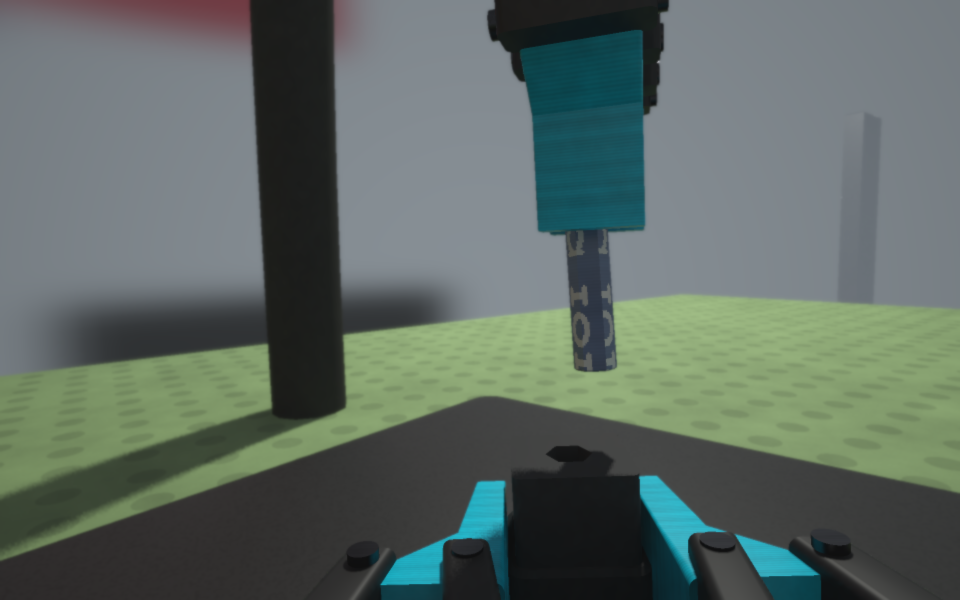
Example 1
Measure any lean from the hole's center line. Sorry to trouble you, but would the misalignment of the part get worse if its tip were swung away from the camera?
No

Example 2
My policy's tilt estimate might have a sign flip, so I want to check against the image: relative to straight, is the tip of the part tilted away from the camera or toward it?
The tip is tilted toward the camera.

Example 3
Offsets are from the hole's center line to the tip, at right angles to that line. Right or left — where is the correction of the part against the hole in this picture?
Left

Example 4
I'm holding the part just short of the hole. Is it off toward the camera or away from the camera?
It's off away from the camera.
